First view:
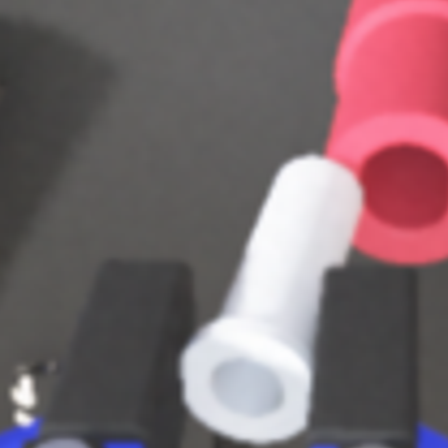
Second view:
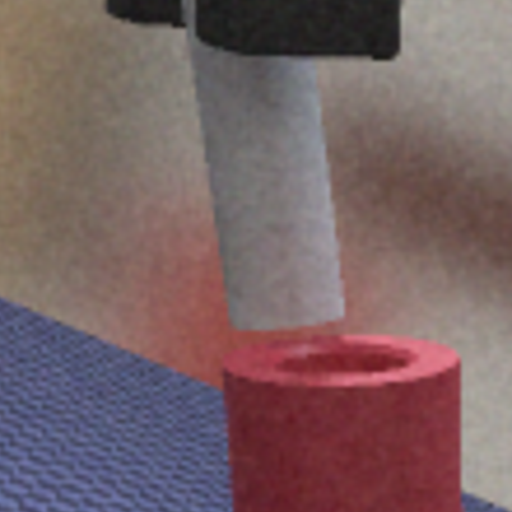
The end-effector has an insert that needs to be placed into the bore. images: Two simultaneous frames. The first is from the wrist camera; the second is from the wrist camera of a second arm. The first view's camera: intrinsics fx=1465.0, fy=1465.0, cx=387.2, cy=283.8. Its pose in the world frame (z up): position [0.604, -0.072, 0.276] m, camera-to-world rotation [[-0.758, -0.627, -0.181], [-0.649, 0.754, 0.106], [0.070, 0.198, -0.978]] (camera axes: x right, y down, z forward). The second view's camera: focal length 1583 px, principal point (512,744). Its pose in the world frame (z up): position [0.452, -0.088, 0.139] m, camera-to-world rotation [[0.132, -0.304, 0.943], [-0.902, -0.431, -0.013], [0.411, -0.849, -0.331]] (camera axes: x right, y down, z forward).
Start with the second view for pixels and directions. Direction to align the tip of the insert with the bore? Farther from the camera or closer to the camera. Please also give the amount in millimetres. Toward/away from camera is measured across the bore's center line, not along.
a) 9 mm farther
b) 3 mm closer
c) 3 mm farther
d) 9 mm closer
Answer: d
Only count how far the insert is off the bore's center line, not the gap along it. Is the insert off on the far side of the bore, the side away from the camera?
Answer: Yes
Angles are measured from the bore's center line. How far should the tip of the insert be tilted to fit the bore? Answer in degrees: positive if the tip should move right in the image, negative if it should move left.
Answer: -4°
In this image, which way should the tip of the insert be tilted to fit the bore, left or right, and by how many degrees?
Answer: Left, 4 degrees
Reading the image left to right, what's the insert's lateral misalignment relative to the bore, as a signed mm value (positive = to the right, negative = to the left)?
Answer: -4 mm
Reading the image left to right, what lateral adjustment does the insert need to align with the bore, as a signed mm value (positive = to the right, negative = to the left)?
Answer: +4 mm
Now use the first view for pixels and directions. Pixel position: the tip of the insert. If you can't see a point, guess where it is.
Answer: (319,195)
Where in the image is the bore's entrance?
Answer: (407,190)
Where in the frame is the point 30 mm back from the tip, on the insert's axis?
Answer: (253,371)
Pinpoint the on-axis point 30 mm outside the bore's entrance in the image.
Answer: (382,354)
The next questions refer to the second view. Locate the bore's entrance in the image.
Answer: (341,358)
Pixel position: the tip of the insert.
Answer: (288,320)
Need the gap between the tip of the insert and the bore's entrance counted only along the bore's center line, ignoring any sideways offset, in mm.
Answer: 2 mm
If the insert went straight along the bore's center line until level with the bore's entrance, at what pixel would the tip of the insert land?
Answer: (289,338)
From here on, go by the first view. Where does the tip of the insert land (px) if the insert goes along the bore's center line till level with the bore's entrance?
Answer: (320,188)
